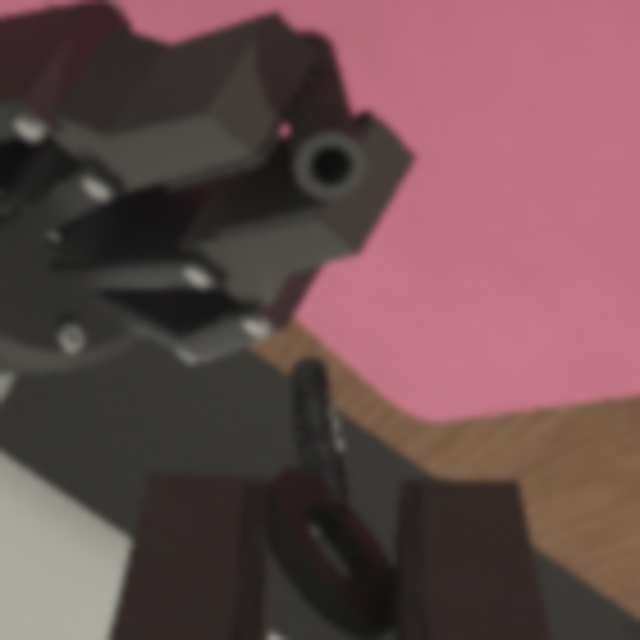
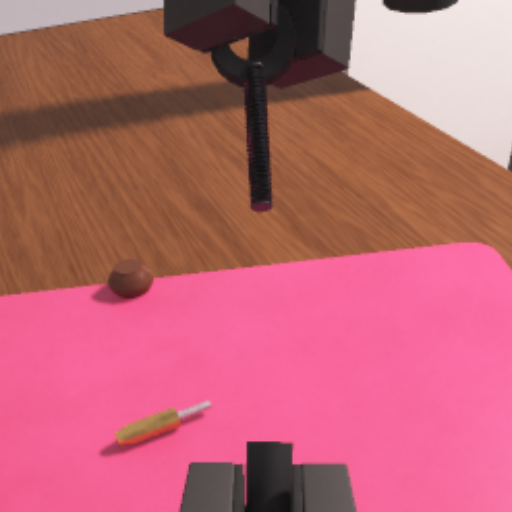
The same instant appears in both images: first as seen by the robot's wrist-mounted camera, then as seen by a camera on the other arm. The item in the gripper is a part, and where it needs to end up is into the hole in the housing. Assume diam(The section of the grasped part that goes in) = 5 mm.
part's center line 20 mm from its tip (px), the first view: (320,462)
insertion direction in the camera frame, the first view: [-0.11, -0.59, 0.80]
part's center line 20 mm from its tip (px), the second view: (256,116)
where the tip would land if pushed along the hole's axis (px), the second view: (256,441)
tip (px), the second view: (261,207)
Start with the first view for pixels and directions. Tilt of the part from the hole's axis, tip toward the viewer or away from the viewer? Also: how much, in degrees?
5° away
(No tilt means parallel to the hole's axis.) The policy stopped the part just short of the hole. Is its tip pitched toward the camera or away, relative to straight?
Its tip is pitched away from the camera.
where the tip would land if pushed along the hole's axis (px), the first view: (279,186)
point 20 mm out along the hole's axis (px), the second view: (271,353)
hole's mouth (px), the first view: (330,166)
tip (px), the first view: (309,373)
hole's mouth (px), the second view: (269,442)
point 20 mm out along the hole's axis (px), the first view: (345,230)
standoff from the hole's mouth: 50 mm
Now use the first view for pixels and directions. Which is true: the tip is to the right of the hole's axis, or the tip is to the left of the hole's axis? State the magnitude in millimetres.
8 mm left
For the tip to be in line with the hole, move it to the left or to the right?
right
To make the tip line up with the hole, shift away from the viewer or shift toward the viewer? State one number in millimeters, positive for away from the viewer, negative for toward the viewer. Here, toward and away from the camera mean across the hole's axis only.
-2
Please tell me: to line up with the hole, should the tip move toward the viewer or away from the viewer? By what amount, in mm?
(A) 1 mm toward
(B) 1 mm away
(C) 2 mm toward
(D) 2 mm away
C
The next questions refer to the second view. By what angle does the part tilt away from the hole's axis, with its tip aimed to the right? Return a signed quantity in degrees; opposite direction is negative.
4
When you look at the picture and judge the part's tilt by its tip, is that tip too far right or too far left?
The tip is too far right.
